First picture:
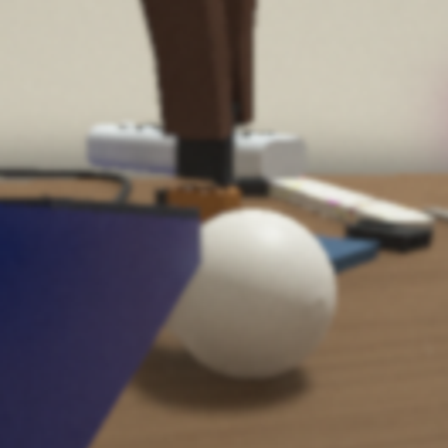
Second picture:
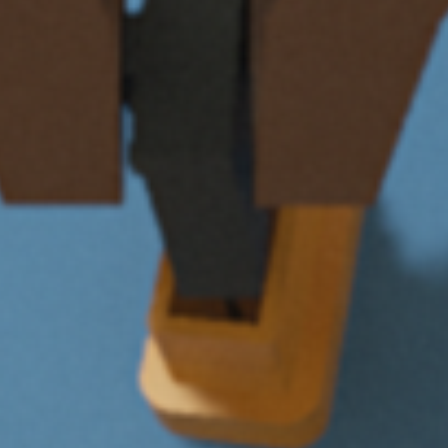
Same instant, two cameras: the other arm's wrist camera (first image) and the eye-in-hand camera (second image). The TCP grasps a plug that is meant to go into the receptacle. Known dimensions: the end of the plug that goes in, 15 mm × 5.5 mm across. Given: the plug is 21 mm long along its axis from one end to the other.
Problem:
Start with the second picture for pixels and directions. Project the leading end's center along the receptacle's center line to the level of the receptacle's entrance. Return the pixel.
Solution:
(233, 213)
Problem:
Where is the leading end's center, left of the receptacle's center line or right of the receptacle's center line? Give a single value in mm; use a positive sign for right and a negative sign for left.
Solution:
0
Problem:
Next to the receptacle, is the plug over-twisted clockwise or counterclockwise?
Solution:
counterclockwise
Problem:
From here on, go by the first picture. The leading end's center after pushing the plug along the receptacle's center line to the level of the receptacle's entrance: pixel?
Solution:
(204, 188)
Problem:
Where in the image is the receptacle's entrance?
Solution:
(203, 188)
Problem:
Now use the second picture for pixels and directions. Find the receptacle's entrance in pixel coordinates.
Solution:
(233, 214)
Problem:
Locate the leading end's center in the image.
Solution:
(228, 197)
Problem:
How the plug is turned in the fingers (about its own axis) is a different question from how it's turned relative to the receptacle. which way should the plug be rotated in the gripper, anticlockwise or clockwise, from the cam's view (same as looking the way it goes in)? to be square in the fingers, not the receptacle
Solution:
anticlockwise
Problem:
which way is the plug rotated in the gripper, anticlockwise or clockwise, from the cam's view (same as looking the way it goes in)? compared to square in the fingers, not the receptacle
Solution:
clockwise
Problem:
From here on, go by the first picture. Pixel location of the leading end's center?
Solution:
(204, 179)
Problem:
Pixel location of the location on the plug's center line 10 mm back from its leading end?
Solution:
(205, 142)
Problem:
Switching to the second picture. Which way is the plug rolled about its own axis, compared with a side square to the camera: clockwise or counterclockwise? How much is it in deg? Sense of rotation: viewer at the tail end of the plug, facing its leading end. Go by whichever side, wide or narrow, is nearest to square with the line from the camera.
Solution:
16° clockwise
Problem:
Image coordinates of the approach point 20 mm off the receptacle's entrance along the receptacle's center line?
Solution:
(185, 69)
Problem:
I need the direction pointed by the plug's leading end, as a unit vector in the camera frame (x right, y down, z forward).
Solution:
[0.13, 0.53, 0.84]
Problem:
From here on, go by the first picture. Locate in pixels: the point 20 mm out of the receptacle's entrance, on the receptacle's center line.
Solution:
(204, 113)
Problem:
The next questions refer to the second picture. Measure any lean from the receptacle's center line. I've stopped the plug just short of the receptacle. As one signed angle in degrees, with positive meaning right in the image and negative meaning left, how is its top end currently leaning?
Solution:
2°
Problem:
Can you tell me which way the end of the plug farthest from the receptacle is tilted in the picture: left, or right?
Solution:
Right
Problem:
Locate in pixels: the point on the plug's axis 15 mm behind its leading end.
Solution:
(200, 84)
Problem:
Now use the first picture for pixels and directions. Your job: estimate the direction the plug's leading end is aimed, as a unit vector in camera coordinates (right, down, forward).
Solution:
[-0.03, 0.98, 0.21]
